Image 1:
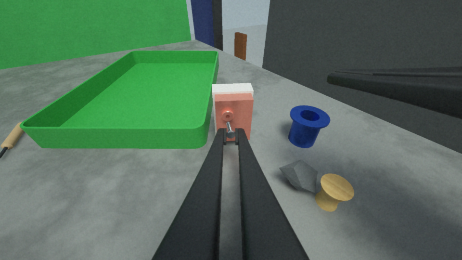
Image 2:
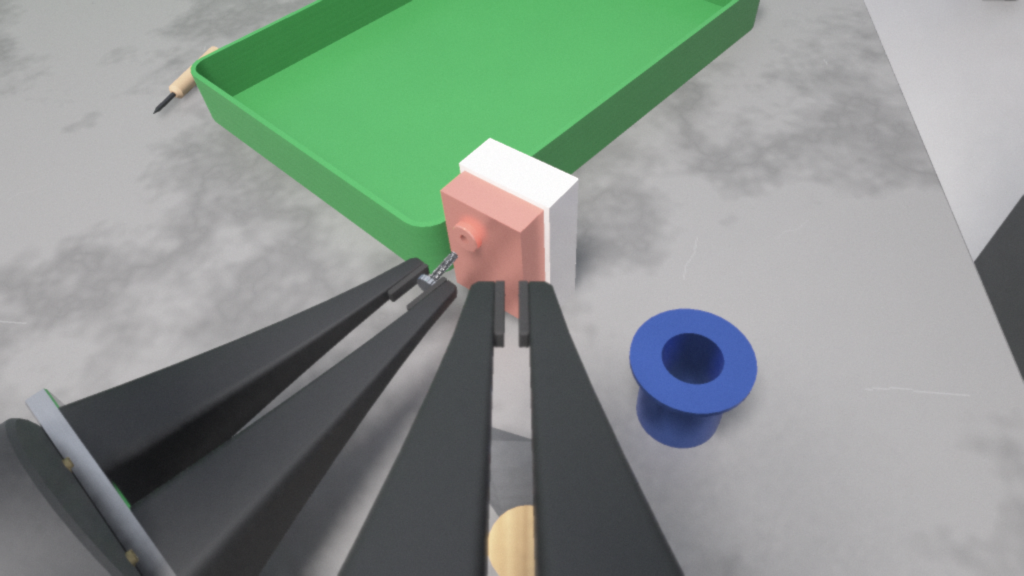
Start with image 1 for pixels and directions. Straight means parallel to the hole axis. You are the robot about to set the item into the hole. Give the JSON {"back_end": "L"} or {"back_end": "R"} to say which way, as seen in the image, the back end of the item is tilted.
{"back_end": "R"}

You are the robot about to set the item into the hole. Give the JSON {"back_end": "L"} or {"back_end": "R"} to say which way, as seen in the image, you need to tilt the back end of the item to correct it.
{"back_end": "L"}

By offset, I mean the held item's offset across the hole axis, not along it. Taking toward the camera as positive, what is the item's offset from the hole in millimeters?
-3 mm

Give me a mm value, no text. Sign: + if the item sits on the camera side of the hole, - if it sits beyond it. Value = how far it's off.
-3
